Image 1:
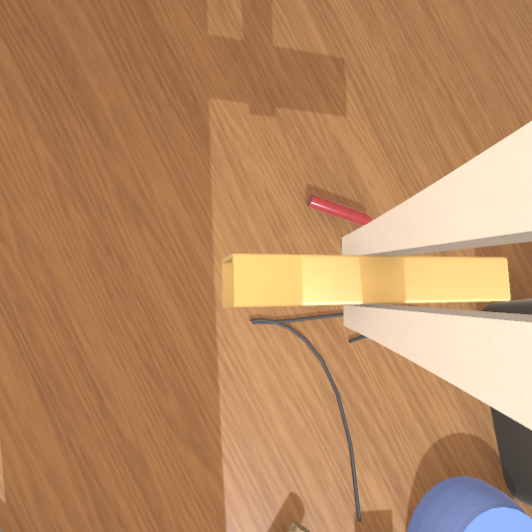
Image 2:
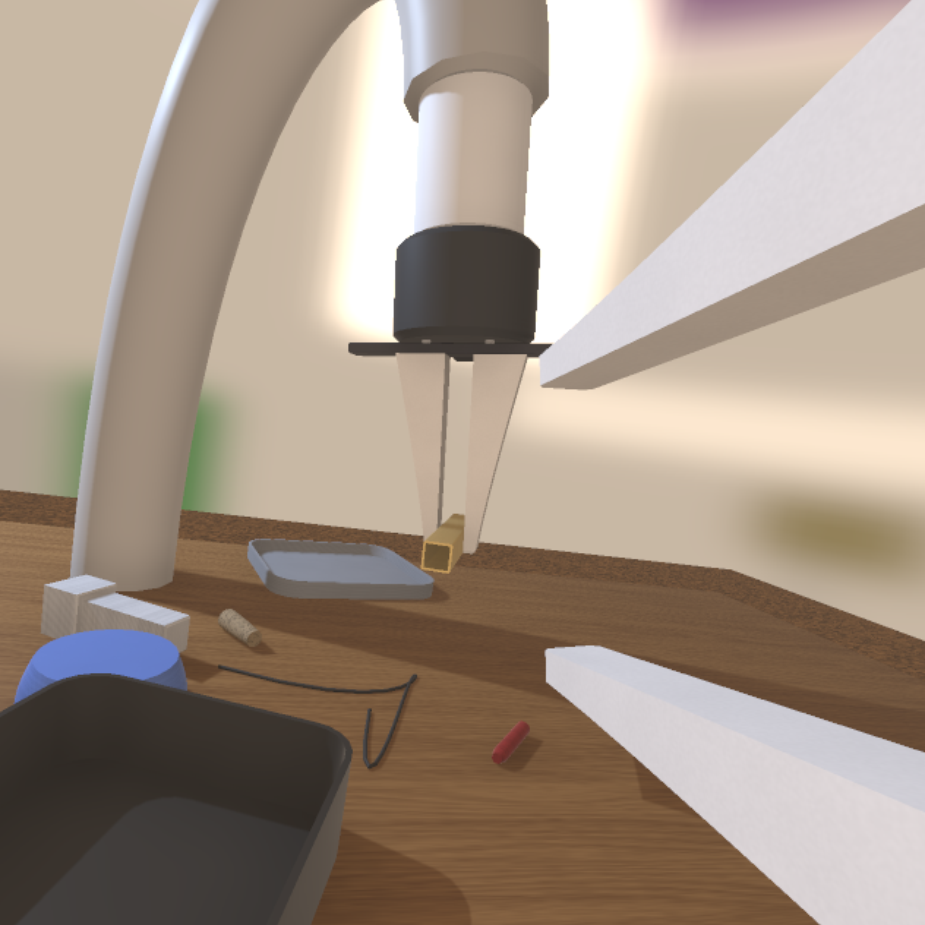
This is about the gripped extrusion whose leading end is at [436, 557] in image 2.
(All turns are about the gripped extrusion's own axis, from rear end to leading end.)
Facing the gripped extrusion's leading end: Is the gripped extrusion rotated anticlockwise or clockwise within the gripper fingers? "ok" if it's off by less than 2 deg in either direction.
clockwise

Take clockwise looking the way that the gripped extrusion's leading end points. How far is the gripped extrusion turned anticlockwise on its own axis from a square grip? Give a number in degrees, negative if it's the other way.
+3

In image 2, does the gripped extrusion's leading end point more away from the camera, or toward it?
toward
